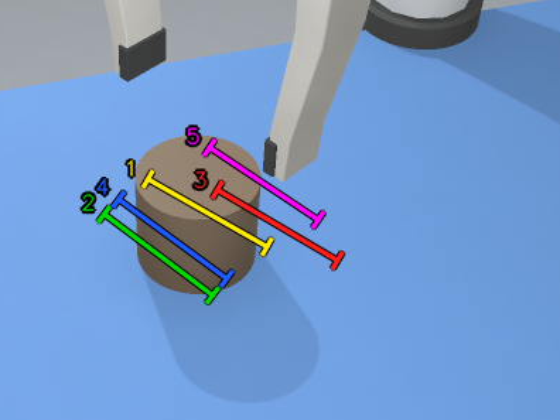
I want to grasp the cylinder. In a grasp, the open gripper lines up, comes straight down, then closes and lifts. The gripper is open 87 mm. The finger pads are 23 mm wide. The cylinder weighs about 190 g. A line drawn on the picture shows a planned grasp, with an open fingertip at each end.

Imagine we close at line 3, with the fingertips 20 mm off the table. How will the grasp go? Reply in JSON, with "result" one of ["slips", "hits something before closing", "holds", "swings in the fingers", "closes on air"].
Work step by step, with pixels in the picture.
Open fingertips: (217, 189) and (337, 260)
Way in: a finger hits the cylinder at (197, 146).
Answer: {"result": "hits something before closing"}
